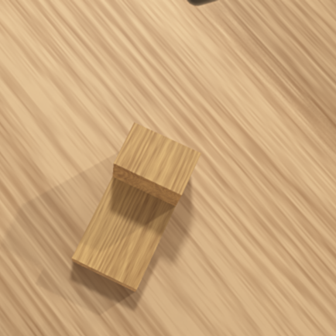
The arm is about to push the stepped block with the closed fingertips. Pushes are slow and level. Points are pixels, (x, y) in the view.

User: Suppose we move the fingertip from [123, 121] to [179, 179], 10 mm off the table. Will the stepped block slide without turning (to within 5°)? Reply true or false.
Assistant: false
